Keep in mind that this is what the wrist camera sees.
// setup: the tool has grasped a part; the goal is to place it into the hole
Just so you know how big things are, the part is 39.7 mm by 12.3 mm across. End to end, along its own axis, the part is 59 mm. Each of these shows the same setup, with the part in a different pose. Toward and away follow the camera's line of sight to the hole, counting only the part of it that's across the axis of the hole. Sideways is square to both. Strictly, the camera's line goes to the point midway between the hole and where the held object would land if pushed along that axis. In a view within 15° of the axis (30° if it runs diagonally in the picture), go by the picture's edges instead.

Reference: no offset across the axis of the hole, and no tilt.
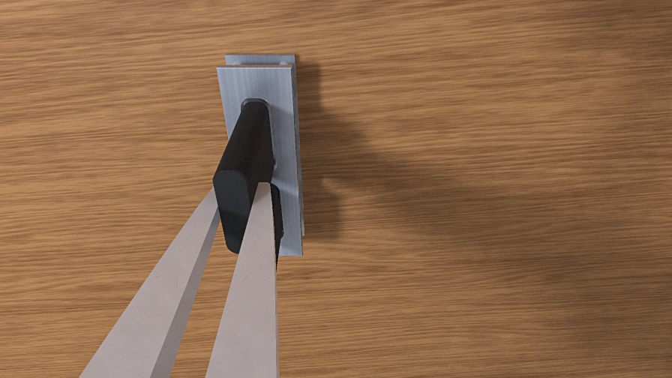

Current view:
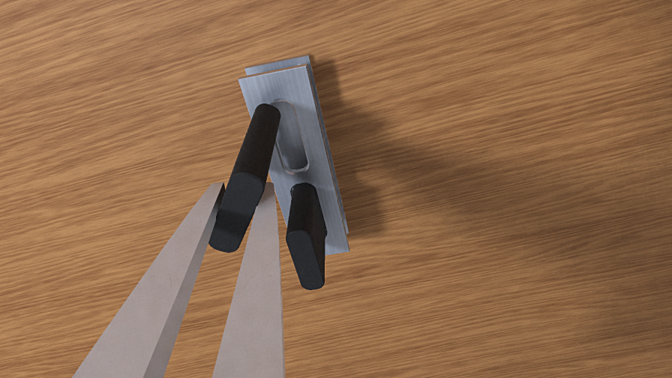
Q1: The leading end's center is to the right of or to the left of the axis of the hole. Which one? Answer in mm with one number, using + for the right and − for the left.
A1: -14.5

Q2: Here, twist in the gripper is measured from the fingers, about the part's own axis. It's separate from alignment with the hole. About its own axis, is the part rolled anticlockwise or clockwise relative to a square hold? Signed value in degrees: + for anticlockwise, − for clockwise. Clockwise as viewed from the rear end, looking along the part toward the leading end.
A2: -25

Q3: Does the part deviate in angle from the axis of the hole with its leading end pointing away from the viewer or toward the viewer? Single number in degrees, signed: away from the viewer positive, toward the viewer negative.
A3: -3

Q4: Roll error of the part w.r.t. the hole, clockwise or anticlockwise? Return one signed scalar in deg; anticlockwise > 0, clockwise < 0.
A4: -36

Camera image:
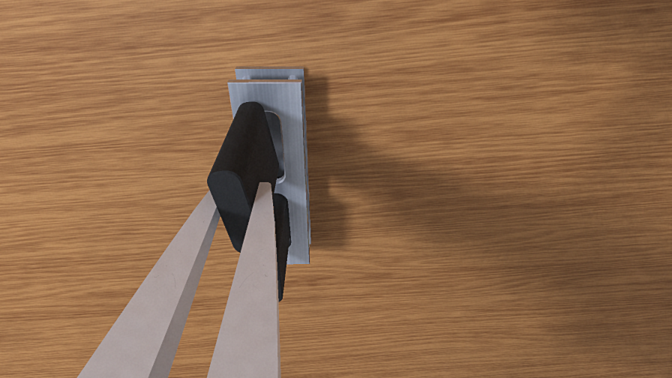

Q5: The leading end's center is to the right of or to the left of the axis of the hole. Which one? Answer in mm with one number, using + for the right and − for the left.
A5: -5.7

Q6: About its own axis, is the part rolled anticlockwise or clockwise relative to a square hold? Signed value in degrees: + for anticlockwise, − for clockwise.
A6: 9

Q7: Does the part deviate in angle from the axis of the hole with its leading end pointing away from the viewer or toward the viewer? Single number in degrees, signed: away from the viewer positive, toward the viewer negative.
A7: 0

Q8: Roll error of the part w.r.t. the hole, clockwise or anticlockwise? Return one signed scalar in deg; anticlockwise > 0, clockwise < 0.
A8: 9

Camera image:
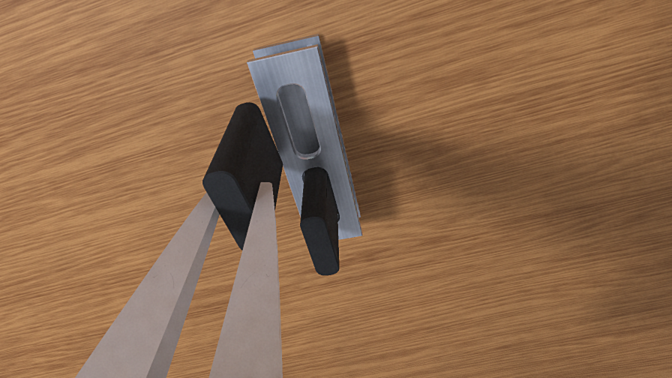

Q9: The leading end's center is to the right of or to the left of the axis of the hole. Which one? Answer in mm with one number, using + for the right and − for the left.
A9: -17.3

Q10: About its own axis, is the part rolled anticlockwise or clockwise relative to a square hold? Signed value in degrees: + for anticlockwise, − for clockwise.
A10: 16

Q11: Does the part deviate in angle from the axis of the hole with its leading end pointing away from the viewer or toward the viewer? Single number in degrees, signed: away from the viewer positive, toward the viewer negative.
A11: 0

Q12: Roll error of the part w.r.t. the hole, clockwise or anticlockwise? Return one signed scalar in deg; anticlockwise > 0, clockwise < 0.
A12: 4
